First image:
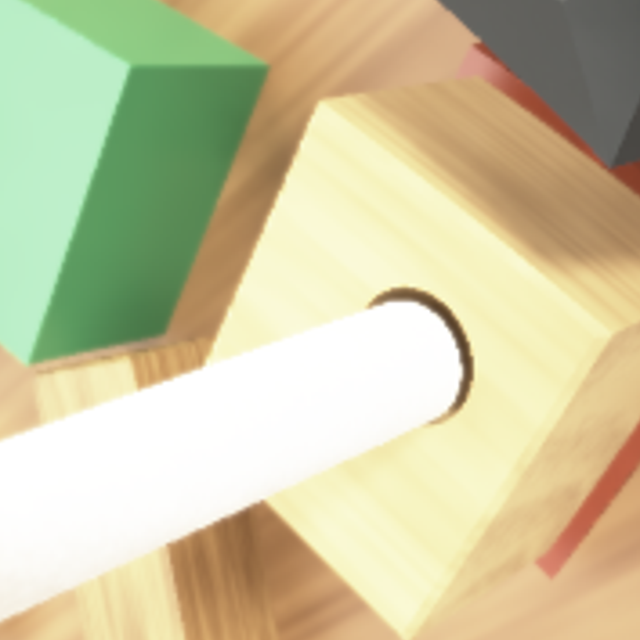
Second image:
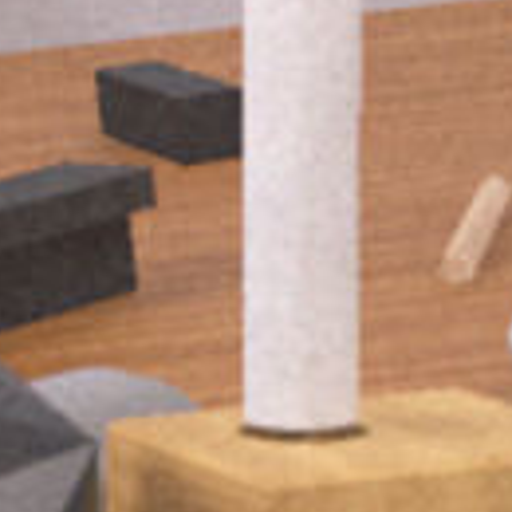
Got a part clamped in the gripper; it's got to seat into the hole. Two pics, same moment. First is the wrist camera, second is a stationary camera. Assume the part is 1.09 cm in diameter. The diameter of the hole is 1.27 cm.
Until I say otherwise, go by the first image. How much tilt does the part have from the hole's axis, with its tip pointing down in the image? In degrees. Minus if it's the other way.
0
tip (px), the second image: [300, 417]
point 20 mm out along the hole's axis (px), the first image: [268, 416]
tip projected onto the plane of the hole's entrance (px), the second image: [300, 430]
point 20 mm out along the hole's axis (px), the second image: [303, 222]
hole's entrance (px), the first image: [413, 357]

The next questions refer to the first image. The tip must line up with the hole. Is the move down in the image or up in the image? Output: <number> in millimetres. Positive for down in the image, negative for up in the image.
-0.2
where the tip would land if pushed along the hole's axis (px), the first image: [416, 358]
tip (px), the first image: [408, 361]
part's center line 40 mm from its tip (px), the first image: [73, 500]
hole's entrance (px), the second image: [303, 430]
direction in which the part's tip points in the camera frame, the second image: [0.00, 0.98, 0.17]
